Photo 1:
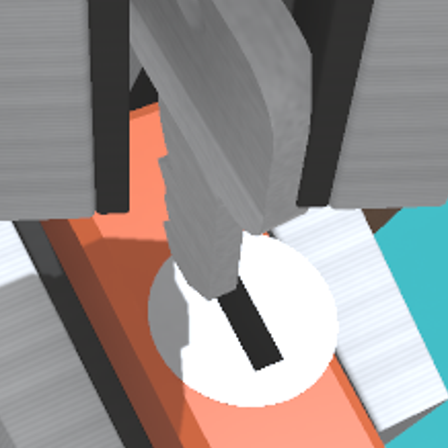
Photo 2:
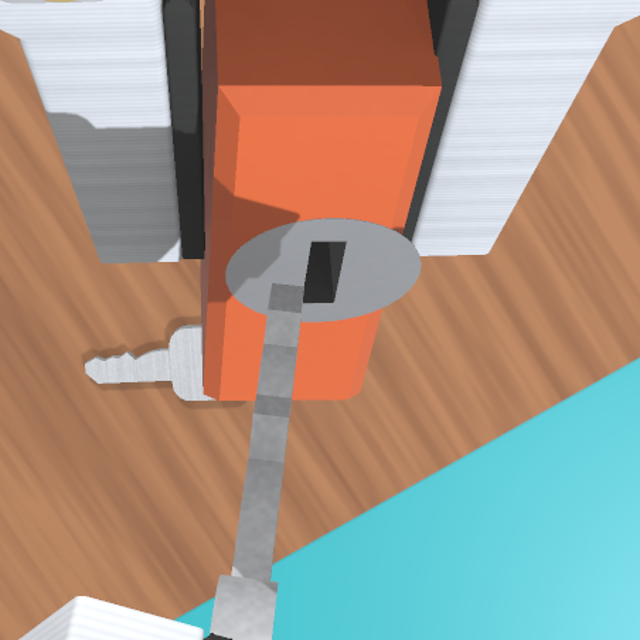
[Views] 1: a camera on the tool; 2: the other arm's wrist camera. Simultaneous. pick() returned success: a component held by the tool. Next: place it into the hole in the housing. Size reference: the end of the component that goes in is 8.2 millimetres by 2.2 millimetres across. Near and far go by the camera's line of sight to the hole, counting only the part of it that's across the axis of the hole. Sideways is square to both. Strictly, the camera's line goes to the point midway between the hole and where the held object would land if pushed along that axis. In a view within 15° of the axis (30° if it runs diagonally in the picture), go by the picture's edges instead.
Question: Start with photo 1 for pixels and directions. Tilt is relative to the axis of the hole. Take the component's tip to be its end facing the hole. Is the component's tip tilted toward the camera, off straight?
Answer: No.
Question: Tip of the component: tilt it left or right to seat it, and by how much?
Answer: Left by 7°
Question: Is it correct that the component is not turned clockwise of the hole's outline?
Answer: Yes
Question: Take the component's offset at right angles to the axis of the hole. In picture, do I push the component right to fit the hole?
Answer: Yes
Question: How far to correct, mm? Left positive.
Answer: -5 mm
